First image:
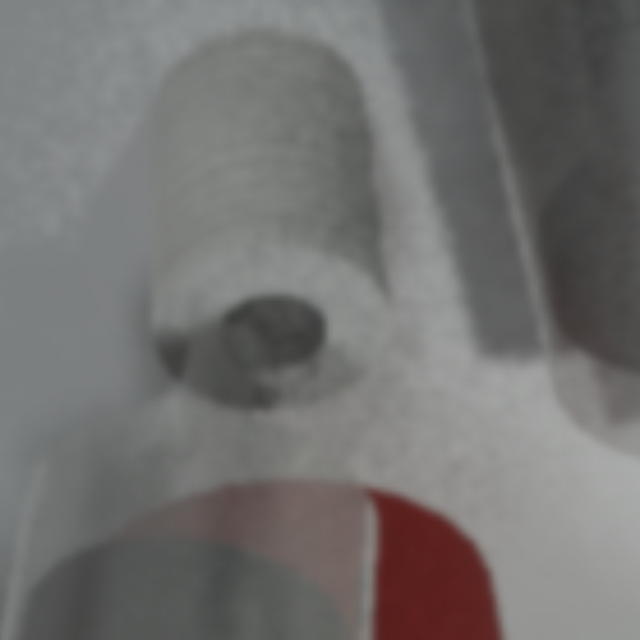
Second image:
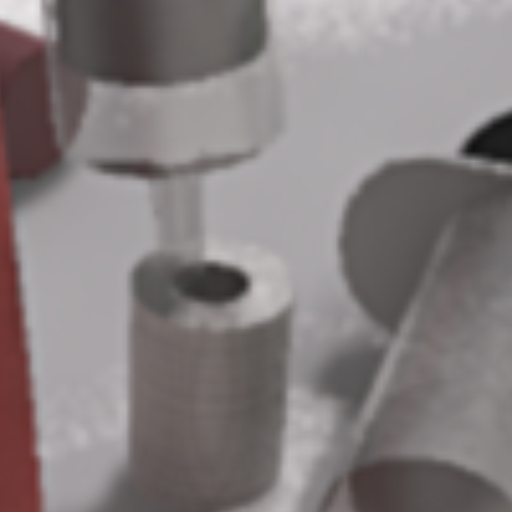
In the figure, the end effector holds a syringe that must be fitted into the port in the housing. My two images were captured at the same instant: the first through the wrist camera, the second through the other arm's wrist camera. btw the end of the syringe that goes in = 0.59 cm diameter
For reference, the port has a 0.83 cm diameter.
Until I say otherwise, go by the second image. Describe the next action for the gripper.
Swing the syringe's rear end 5.7 degrees right and 3.9 degrees toward the camera, pivoting on its leading end. Move the syringe 3 mm right and 2 mm toward the camera. Then guide it straight in.
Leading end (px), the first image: [223, 341]
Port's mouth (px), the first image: [272, 333]
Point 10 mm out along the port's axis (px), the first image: [278, 436]
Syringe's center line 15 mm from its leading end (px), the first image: [203, 500]
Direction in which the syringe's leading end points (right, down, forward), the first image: [0.12, -0.79, 0.60]
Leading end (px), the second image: [183, 269]
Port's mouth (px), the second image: [212, 282]
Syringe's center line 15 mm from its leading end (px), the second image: [172, 143]
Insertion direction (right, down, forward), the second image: [0.02, 0.82, 0.57]
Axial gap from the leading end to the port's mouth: 0 mm
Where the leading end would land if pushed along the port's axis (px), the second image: [182, 272]
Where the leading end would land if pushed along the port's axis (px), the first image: [223, 337]
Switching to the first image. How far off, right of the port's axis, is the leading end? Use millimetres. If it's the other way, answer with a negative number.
-4
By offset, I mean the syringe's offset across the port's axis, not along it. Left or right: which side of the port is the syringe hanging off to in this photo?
left
